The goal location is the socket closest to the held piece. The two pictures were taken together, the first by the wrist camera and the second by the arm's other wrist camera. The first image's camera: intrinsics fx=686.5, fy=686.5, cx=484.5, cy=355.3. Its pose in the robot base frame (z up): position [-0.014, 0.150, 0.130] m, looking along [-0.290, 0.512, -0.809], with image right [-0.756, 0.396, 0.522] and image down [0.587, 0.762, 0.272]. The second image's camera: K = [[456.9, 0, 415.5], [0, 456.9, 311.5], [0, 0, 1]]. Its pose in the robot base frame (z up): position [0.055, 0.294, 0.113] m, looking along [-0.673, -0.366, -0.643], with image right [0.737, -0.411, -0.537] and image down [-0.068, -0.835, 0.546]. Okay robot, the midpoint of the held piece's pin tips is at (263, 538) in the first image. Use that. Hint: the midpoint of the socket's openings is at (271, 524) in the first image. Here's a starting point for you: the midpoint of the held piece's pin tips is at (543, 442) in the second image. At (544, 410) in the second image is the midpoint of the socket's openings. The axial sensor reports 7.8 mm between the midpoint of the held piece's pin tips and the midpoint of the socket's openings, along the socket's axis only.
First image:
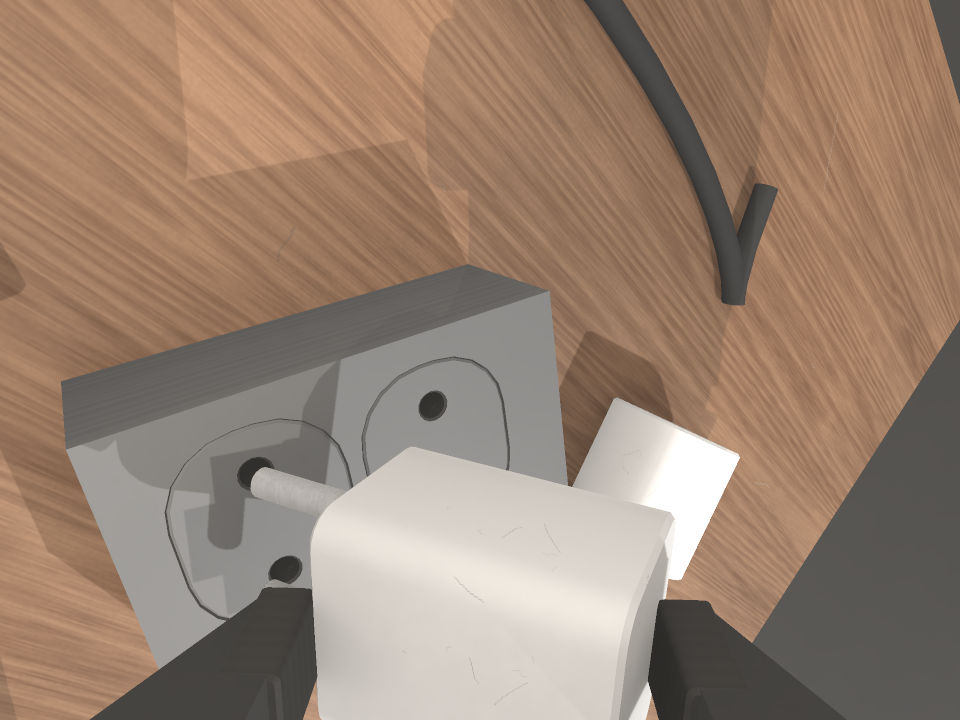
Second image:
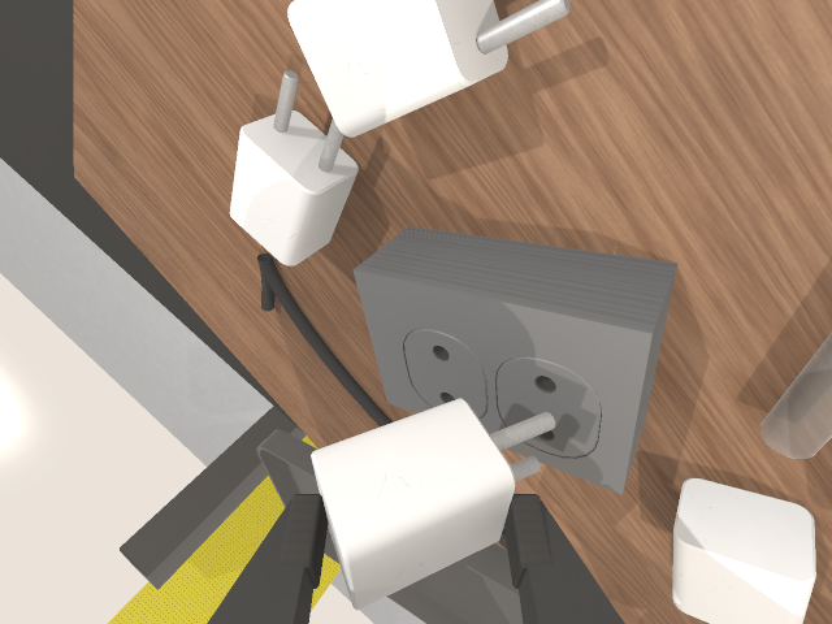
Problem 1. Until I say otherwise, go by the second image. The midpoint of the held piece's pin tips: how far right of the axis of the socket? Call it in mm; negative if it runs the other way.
+3.3
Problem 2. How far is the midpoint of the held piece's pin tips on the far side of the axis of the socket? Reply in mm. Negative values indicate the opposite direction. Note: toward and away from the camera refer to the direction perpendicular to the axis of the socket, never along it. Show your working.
The second image: tip at (543, 442), socket at (544, 410)
The first image: tip at (263, 538), socket at (271, 524)
Let g be the gap along the axis, d the offset away from the second image's camera, and s the offset to the right in the second image
s ≈ 3.3 mm
In the second image it looks 7.4 mm out along the axis: 0.77 g + 0.64 d - 0.01 s = 7.4
In the first image it looks 1.2 mm out along the axis: 0.54 g - 0.75 d - 0.37 s = 1.2
Solving: g = 7.7 mm, d = 2.3 mm
Answer: +2.3
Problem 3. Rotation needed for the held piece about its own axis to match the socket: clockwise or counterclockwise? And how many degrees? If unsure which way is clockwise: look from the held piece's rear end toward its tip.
10 deg counterclockwise
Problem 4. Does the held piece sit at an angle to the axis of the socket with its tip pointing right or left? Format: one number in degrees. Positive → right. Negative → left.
+33
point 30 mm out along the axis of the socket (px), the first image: (336, 637)
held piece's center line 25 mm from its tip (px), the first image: (408, 590)
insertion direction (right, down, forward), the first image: [-0.52, -0.27, 0.81]
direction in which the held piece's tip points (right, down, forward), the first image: [-0.90, -0.17, 0.40]
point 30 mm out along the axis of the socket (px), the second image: (497, 500)
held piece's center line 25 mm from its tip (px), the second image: (458, 478)
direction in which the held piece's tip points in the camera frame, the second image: [0.91, -0.26, 0.33]
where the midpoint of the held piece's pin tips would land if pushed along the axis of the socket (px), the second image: (554, 421)
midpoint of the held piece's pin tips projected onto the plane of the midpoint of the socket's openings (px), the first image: (250, 514)
